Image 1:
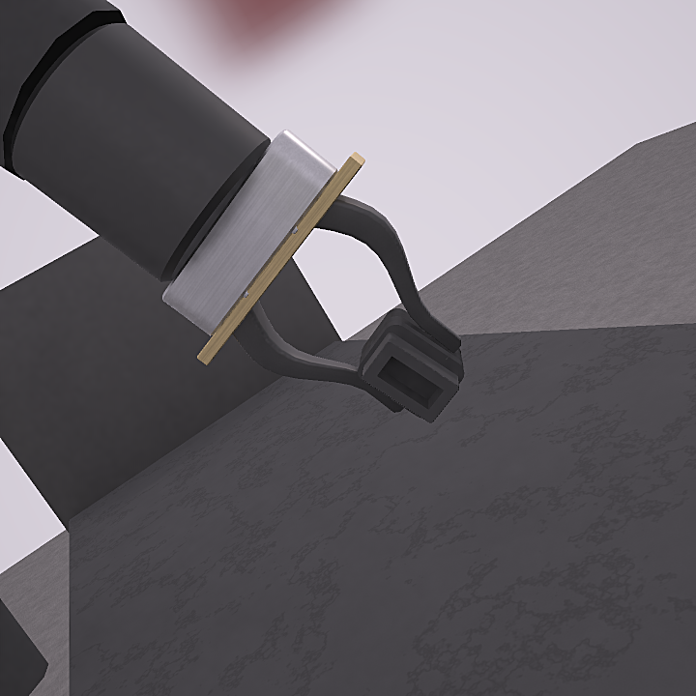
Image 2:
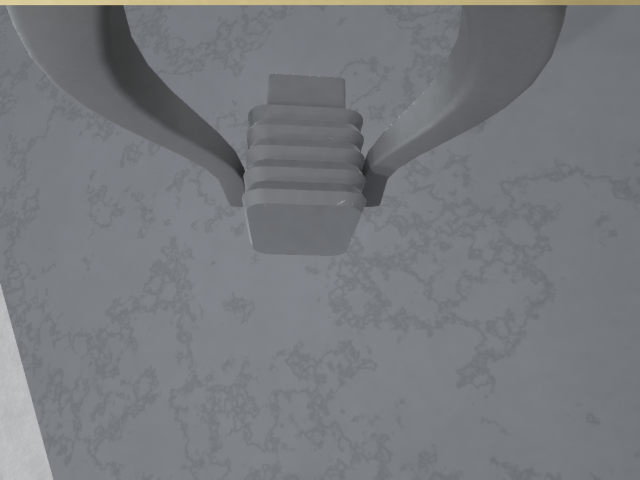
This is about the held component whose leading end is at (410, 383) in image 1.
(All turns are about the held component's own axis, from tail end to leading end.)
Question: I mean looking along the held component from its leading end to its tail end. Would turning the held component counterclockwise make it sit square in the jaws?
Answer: No

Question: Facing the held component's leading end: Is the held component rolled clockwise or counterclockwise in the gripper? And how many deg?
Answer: 5° counterclockwise

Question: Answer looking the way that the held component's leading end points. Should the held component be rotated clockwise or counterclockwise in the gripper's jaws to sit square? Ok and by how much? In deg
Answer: 5° counterclockwise
